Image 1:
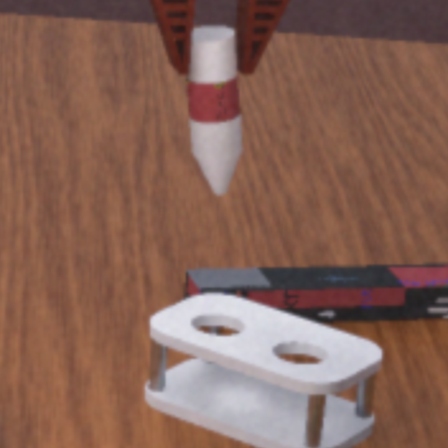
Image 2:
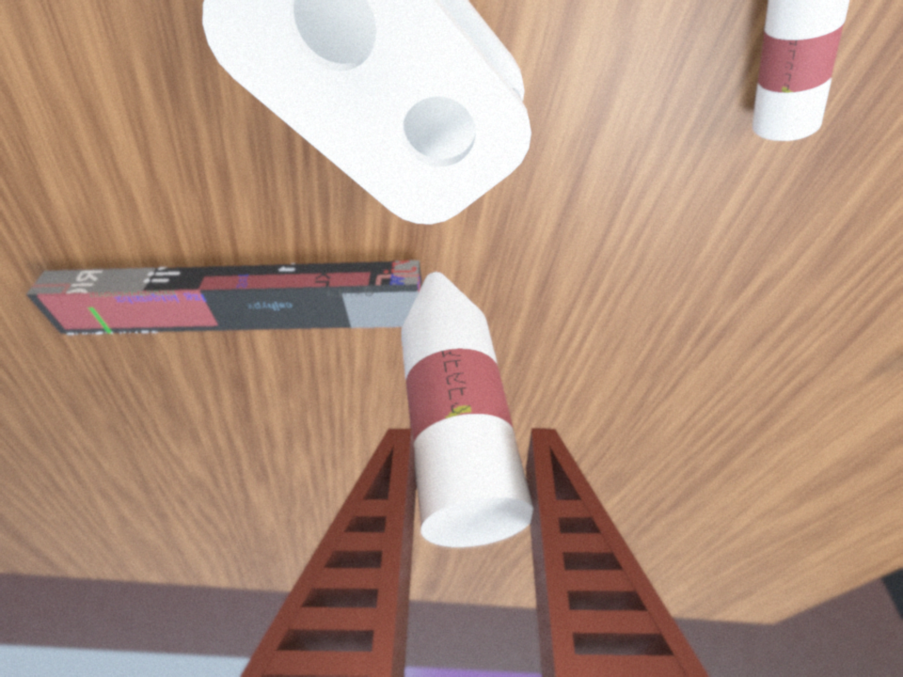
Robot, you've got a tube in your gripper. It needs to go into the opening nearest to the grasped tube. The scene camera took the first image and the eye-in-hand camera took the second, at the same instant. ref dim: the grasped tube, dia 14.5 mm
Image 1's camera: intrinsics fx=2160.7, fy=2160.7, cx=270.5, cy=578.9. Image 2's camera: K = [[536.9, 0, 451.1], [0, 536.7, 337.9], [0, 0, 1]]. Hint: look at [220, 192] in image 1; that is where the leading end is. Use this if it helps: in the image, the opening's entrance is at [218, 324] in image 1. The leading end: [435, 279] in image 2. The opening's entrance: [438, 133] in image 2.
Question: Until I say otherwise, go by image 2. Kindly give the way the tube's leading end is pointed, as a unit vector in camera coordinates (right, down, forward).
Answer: [-0.14, -0.74, 0.66]
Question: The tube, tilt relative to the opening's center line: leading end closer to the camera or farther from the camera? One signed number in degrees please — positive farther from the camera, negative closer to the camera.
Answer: 1
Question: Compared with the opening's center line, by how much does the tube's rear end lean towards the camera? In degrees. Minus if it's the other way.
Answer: 1
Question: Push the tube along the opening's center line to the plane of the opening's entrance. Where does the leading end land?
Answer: [441, 170]
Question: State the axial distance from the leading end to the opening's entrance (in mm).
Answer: 37.8 mm
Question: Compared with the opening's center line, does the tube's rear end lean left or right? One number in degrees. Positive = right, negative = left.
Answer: 9
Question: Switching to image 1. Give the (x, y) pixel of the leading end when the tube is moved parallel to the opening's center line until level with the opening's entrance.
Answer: [210, 313]
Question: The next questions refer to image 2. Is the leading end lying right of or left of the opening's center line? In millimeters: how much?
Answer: right, 1.1 mm
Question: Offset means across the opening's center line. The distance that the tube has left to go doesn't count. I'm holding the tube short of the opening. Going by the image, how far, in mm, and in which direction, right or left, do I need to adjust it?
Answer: 1.1 mm, left
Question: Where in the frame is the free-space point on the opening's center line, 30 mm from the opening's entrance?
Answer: [433, 214]
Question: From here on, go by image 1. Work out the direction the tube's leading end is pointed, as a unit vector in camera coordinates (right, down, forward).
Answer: [0.06, 0.85, 0.52]
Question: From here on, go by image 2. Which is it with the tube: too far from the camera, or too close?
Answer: Too far from the camera, 8.8 mm.
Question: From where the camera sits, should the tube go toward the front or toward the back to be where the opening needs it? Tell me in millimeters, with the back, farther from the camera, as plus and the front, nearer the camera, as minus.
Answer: -8.8 mm
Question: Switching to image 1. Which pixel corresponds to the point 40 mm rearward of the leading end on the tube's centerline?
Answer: [210, 57]
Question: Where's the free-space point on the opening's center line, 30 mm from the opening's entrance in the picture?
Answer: [226, 228]
